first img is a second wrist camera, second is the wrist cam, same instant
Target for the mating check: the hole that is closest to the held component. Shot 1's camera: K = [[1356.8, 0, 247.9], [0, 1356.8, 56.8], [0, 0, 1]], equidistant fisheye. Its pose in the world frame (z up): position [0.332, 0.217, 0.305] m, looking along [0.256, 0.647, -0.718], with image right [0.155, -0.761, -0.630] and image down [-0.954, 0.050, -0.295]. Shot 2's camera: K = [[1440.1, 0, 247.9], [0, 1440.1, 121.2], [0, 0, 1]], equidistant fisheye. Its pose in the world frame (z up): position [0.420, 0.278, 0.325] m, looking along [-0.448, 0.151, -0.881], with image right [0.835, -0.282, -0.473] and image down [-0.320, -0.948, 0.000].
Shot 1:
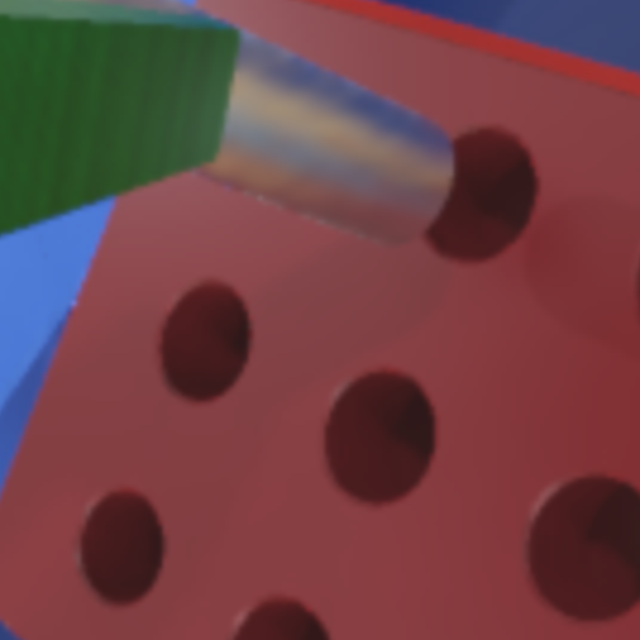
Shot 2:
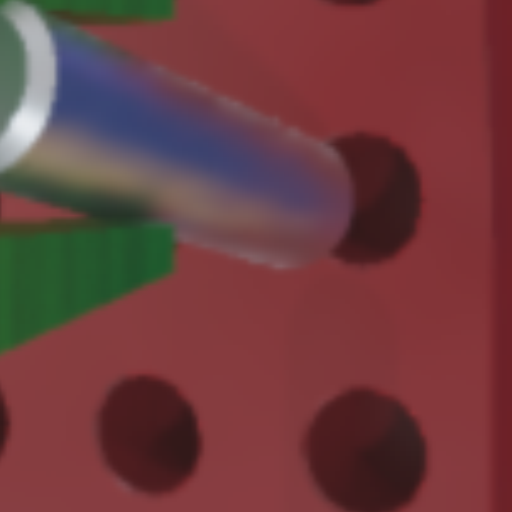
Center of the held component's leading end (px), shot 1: [411, 185]
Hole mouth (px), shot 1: [474, 193]
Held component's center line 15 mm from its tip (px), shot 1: [300, 137]
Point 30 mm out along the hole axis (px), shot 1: [303, 118]
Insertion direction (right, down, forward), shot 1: [0.63, 0.30, 0.72]
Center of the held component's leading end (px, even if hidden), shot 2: [297, 204]
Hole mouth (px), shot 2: [358, 199]
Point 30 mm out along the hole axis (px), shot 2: [220, 215]
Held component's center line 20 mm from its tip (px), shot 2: [200, 168]
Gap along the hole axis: 0.0111 m
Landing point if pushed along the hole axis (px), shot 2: [343, 199]
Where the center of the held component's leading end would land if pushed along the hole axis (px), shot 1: [468, 208]
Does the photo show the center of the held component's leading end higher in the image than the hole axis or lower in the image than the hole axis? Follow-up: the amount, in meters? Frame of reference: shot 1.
0.0017 m lower
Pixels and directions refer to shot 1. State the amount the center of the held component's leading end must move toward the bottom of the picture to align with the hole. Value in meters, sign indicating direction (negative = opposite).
-0.0017
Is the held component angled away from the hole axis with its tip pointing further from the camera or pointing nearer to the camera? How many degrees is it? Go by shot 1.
12° nearer
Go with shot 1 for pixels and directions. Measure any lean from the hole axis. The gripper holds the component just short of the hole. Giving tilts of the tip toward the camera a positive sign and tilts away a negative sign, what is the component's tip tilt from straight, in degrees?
+12°
